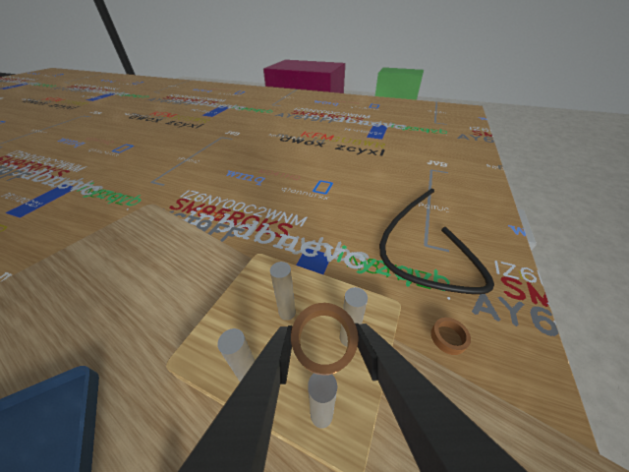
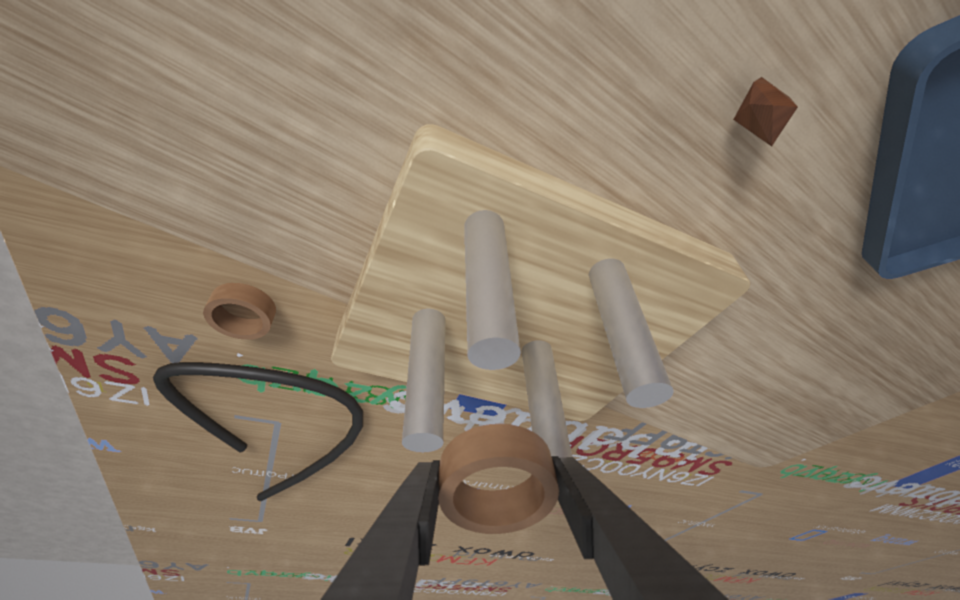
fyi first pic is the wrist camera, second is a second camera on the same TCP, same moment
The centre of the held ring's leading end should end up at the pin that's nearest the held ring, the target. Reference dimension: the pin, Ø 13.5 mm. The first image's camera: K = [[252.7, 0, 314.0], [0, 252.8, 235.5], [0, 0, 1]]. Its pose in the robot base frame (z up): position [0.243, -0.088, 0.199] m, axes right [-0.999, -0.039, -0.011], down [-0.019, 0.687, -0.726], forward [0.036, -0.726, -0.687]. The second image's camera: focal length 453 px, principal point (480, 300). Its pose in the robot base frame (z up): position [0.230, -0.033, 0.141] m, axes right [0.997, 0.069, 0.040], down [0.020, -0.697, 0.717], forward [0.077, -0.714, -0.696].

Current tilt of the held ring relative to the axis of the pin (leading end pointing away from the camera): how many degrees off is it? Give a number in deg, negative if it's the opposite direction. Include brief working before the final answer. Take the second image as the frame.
If it were straight, the held ring would be seen about 66° from end-on
It's seen about 51° from end-on
Its tail end leans 66 - 51 = 15° towards the camera, so its leading end points away from the camera
Final answer: 15
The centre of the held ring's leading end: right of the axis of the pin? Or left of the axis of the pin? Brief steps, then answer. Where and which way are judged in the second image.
Leading end at (495, 462), pin at (494, 354)
Gap along the axis ≈ 23.8 mm
Pushed straight on, it lands at (490, 378)
Its miss has a component of 5.6 px left
Scale that way ≈ 3.79 px/mm
Offset = 5.6 / 3.79 = 1.5 mm
Final answer: left
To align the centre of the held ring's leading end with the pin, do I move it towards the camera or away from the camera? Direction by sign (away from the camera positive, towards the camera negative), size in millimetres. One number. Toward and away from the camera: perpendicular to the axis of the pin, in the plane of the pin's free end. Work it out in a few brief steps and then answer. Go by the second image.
The second image: leading end at (495, 462), pin at (494, 354)
The first image: leading end at (323, 339), pin at (322, 385)
Let g be the gap along the axis, d the offset away from the second image's camera, and s the offset to the right in the second image
s ≈ -1.5 mm
In the second image it looks 25.3 mm out along the axis: 0.8 g + 0.6 d = 25.3
In the first image it looks 16.7 mm out along the axis: 0.27 g + 0.95 d - 0.15 s = 16.7
Solving: g = 23.7 mm, d = 10.6 mm
Final answer: -10.6
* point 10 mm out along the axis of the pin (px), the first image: (322, 378)
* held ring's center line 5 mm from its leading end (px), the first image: (324, 337)
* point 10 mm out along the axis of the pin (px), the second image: (496, 387)
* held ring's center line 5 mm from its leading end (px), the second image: (497, 480)
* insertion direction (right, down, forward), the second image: [-0.04, -0.72, 0.70]
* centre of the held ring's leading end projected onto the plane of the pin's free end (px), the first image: (323, 361)
